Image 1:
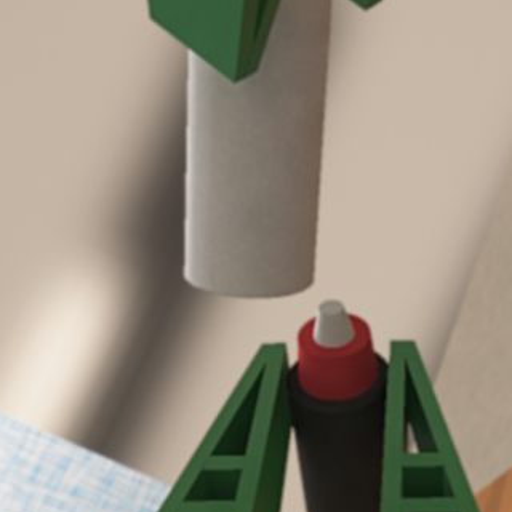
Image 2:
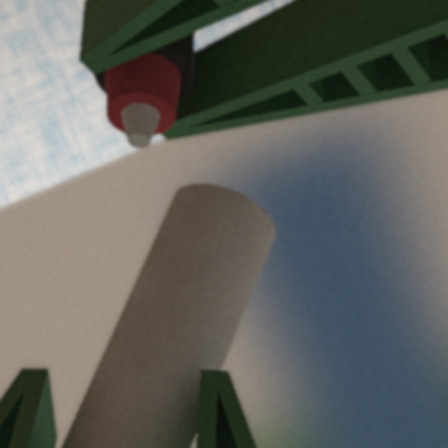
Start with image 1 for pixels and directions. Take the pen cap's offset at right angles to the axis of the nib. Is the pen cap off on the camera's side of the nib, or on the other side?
the camera's side
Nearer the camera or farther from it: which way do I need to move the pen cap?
Farther from it.
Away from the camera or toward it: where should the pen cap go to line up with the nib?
Away from it
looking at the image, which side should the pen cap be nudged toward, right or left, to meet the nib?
right
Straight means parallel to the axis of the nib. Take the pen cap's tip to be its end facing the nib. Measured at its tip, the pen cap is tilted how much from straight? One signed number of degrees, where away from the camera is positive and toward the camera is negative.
-17°
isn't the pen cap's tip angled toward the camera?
yes
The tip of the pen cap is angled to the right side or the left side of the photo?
It is angled to the left side.
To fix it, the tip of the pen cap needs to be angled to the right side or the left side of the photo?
It needs to be angled to the right side.
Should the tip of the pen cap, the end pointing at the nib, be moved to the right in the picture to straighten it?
Yes
